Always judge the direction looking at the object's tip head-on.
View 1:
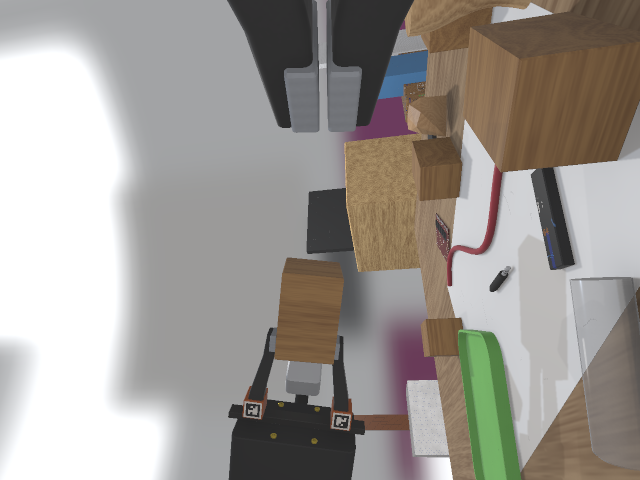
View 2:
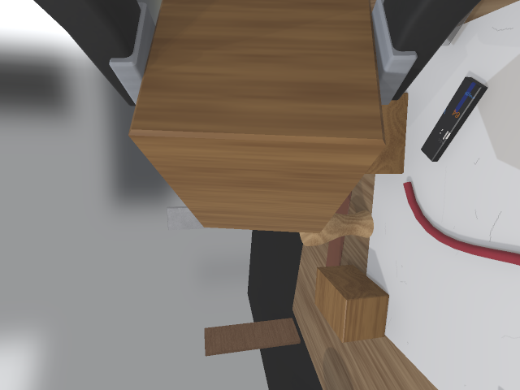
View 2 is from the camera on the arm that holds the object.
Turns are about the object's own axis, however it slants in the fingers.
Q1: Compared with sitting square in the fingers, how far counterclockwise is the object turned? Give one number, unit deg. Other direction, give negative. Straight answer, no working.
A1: 4

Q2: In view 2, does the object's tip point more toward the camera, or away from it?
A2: Away

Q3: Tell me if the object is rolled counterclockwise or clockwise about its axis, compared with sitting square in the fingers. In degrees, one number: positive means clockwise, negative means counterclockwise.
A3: -4
